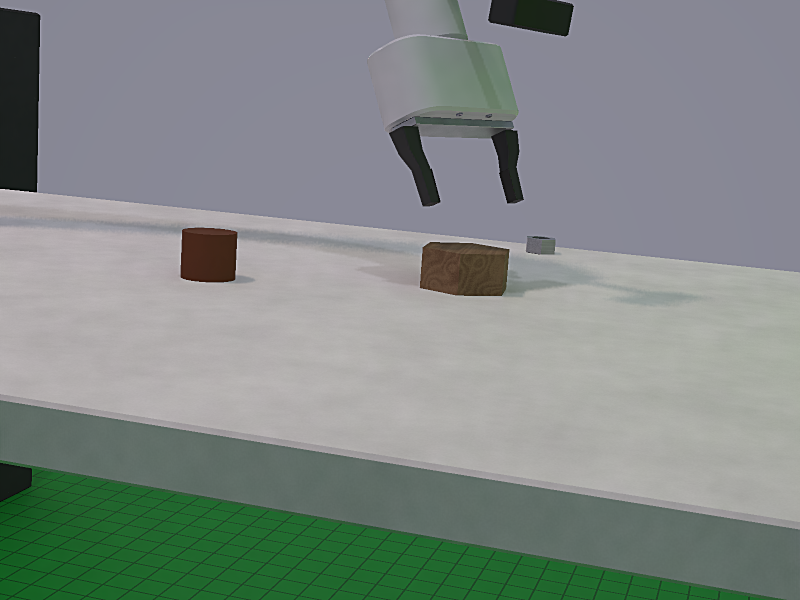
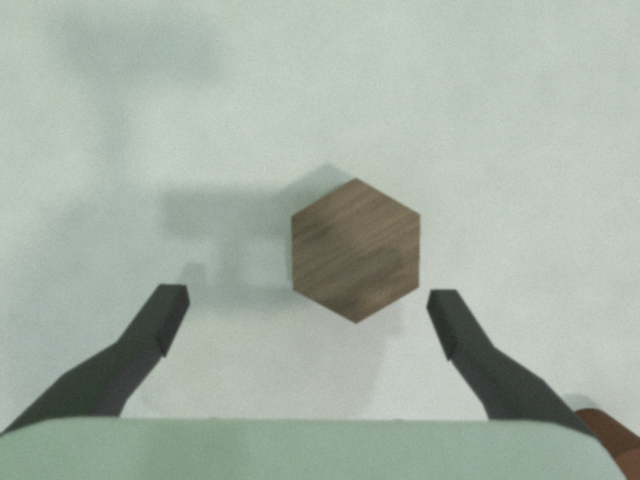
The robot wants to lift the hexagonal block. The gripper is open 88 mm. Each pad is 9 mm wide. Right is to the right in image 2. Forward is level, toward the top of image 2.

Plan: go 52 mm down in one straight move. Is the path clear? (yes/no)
no
